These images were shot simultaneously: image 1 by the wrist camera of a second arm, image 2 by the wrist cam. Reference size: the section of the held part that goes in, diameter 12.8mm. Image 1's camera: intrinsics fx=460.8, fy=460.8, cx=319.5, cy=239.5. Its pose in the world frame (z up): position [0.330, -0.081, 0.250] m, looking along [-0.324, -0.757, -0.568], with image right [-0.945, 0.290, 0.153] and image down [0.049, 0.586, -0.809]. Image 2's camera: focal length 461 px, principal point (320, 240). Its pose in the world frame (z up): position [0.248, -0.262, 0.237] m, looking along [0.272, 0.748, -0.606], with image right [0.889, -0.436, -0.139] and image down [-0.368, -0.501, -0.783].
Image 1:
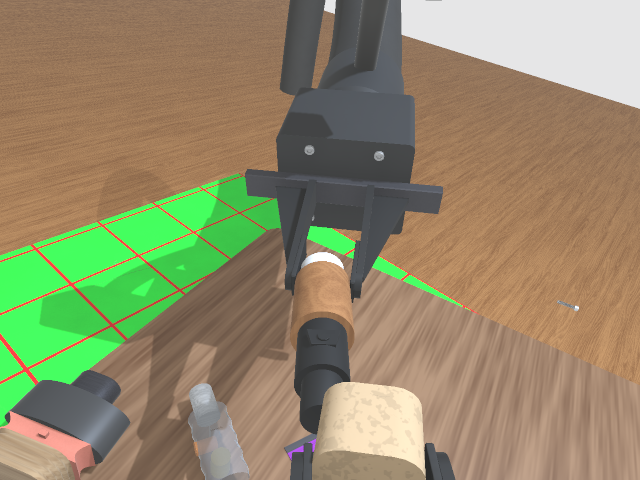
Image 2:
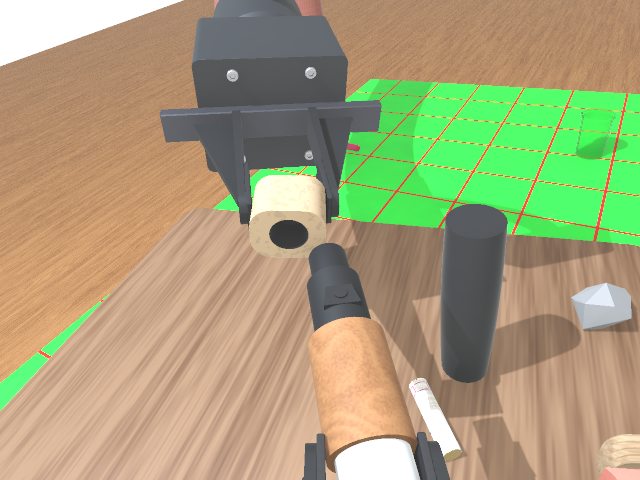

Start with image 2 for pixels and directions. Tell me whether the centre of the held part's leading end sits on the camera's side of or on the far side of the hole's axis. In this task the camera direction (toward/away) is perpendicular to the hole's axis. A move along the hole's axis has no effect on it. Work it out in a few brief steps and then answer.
Image 2: leading end at (326, 255), hole at (288, 234)
Image 1: leading end at (322, 420), hole at (370, 412)
Let g be the gap along the axis, d the offset away from image 2's camera, and s the offset to the right in image 2
s ≈ 12.9 mm
In image 2 it looks 6.2 mm out along the axis: 0.67 g + 0.74 d - 0.05 s = 6.2
In image 1 it looks -3.5 mm out along the axis: 0.76 g - 0.65 d = -3.5
Solving: g = 1.9 mm, d = 7.6 mm
So: Far side

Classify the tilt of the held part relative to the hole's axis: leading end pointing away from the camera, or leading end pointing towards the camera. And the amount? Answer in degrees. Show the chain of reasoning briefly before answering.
Leading end at (326, 255)
50 mm back along its center line: (357, 389)
If it were straight, that would be at (330, 389)
The difference has a component of 1.3 px away from the camera
At about 2.0 px/mm, that's 1.3 / 2.0 = 0.6 mm
Its rear end leans asin(0.6 / 50) = 1° that way, so its leading end points towards the camera
So: 1° towards

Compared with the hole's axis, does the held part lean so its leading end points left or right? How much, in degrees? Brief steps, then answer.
Leading end at (326, 255)
50 mm back along its center line: (357, 389)
If it were straight, that would be at (330, 389)
The difference has a component of 27.5 px right
At about 3.82 px/mm, that's 27.5 / 3.82 = 7.2 mm
Its rear end leans asin(7.2 / 50) = 8° that way, so its leading end points left
So: 8° left
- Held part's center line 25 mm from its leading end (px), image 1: (322, 357)
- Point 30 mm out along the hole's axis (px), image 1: (375, 336)
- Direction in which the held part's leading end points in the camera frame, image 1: [0.00, 0.47, -0.88]
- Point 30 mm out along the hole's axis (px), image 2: (284, 305)
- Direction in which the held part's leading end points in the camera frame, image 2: [-0.15, -0.68, 0.72]
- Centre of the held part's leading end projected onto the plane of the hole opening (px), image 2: (326, 252)
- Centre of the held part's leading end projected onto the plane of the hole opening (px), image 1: (321, 425)

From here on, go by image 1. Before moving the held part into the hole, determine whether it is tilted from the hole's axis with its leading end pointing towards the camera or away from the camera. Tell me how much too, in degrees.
1° towards

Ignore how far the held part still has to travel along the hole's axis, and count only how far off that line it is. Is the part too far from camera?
Yes

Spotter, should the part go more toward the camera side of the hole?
Yes

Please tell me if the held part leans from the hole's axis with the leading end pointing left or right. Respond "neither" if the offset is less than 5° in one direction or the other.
Right

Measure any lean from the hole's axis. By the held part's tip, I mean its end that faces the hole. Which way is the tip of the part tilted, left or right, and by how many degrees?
Right, 8 degrees
